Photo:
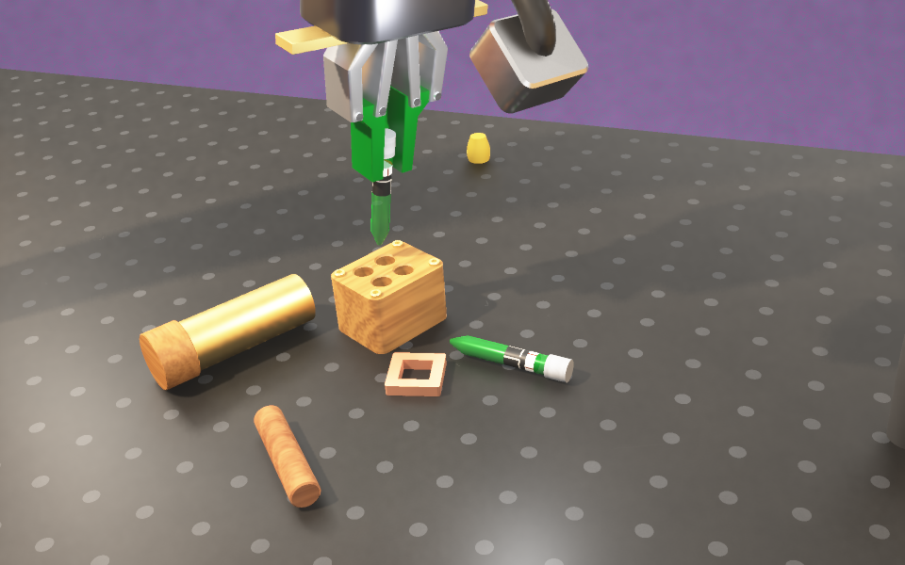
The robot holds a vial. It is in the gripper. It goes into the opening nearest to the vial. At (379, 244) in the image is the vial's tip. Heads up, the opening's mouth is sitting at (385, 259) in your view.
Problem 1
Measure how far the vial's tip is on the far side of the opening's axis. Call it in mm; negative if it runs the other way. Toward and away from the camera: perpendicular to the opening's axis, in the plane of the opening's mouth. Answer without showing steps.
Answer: 2.9
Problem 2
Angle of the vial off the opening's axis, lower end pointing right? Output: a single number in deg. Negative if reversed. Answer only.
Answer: -8
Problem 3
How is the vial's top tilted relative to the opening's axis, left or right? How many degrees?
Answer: right, 8°
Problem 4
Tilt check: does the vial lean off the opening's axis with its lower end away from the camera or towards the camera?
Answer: away
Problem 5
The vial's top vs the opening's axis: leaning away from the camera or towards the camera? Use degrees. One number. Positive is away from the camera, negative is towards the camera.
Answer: -4
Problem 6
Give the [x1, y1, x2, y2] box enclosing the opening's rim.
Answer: [375, 254, 394, 264]
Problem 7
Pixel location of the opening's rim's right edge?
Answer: (394, 258)
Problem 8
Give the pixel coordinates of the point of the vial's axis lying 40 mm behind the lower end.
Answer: (381, 186)
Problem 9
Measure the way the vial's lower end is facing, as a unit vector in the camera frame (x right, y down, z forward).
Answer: [-0.08, 0.81, 0.57]
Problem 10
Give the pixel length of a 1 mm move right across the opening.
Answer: 1.6
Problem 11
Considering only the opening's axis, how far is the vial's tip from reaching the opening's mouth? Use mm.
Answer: 9.6 mm
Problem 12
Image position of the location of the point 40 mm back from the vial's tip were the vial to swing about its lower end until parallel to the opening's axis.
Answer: (372, 184)
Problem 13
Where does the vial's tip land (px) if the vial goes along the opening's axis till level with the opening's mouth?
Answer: (380, 257)
